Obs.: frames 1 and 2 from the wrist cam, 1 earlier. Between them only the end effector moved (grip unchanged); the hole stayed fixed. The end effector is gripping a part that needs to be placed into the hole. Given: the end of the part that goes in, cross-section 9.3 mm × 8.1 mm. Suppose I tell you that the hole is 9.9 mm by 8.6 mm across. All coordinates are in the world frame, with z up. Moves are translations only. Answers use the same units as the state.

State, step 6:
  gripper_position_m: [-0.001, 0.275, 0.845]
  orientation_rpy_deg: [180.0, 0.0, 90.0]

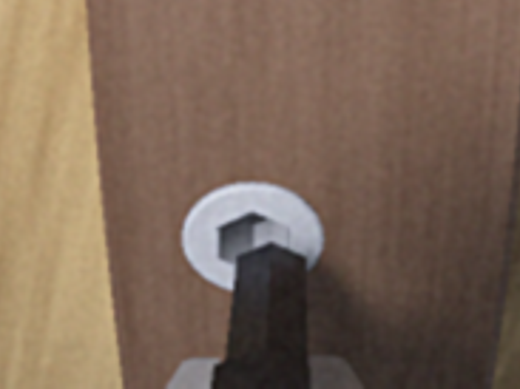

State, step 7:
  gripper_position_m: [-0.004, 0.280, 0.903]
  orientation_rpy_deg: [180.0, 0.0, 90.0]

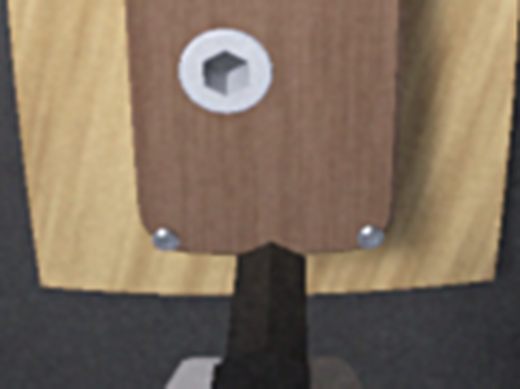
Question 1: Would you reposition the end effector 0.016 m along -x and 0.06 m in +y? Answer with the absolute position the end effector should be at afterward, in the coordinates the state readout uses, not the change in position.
[-0.020, 0.340, 0.903]

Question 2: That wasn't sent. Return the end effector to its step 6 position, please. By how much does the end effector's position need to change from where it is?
[0.003, -0.005, -0.058]
